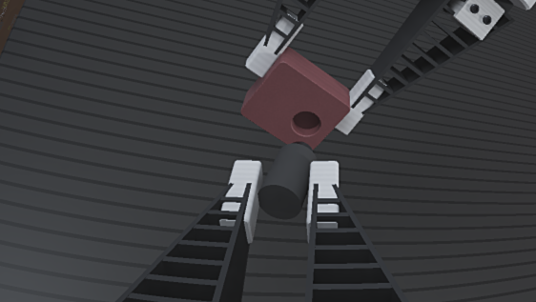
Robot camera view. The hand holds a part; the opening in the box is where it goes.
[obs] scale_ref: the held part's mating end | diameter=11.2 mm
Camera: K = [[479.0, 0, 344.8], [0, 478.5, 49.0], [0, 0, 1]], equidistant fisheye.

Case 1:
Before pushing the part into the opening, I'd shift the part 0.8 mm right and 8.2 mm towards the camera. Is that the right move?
Not yet. That move goes the wrong way. Tilt the part's rear end 10.8° right, pivoting on its tip. Shift the part 0.8 mm right and 8.2 mm away from the camera. Then slide it straight in.
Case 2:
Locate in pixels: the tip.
(301, 151)
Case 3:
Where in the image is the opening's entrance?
(306, 124)
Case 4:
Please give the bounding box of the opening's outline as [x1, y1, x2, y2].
[291, 111, 320, 136]
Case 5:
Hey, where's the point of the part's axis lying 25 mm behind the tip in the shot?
(282, 193)
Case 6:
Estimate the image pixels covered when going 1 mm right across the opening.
2.3
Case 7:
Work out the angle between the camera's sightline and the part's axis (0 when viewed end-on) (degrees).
38.5°
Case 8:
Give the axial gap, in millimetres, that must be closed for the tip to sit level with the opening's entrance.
31.9 mm
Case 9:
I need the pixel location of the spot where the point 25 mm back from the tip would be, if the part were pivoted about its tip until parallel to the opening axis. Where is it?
(296, 195)
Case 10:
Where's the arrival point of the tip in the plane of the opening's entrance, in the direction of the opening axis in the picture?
(305, 108)
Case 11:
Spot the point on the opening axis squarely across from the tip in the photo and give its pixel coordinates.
(301, 168)
